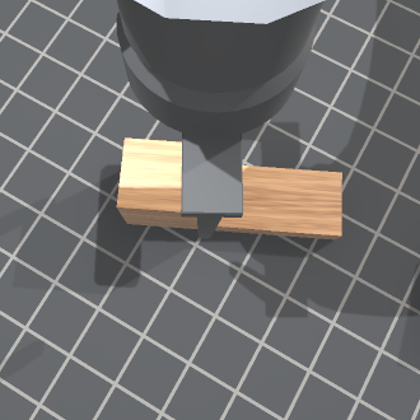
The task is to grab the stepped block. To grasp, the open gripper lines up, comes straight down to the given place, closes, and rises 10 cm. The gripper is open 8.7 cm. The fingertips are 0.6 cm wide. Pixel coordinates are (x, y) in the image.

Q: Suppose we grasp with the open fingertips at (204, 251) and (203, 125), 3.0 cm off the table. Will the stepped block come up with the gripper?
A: Yes.
